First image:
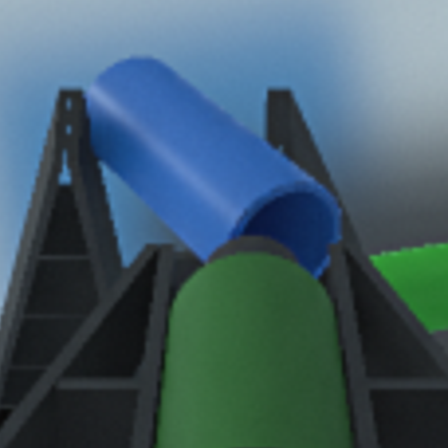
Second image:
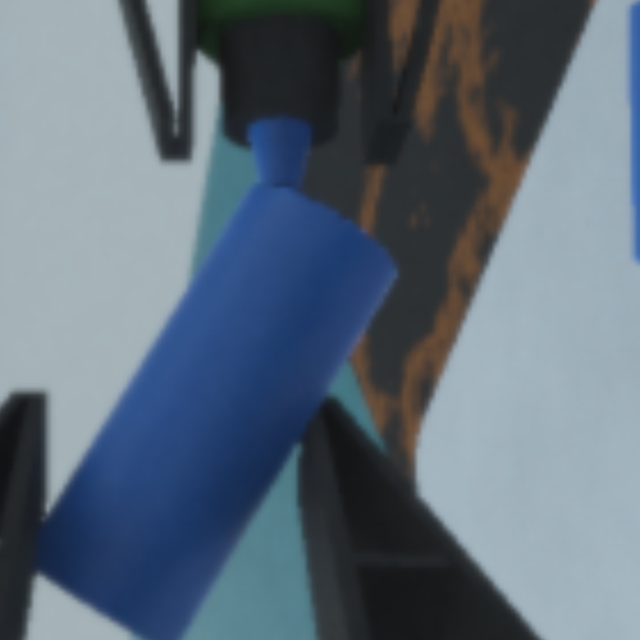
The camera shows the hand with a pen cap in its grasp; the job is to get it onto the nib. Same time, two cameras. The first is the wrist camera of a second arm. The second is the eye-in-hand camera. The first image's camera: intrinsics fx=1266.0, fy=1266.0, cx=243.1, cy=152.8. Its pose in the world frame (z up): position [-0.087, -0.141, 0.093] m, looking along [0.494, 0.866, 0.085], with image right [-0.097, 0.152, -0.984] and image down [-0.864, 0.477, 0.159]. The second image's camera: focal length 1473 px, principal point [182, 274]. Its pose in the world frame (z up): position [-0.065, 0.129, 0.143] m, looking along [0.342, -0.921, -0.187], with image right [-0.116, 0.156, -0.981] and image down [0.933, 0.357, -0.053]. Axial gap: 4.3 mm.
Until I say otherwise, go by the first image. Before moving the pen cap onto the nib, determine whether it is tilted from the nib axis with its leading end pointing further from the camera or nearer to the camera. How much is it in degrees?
further, 8°
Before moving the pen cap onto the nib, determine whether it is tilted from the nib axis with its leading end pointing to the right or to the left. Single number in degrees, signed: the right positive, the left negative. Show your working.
Leading end at [285, 244]
30 mm back along its center line: [169, 143]
If it were straight, that would be at [278, 151]
The difference has a component of 107.2 px to the left
At about 7.12 px/mm, that's 107.2 / 7.12 = 15.1 mm
Its back end leans asin(15.1 / 30) = 30° that way, so its leading end points to the right
=> 30
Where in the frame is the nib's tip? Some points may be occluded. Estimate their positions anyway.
[251, 256]
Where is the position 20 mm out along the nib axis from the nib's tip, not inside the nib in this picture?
[250, 187]
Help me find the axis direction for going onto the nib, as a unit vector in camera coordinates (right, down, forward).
[0.00, 0.38, -0.93]
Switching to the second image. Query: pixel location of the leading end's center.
[323, 229]
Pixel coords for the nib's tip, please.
[280, 190]
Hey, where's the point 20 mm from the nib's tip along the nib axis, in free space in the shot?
[282, 388]
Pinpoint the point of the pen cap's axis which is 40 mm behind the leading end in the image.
[106, 589]
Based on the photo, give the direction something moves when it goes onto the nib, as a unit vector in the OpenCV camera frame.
[0.01, -0.95, 0.31]
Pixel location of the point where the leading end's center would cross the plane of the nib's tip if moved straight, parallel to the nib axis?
[322, 188]
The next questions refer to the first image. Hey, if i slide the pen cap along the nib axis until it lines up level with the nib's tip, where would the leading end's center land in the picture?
[286, 260]
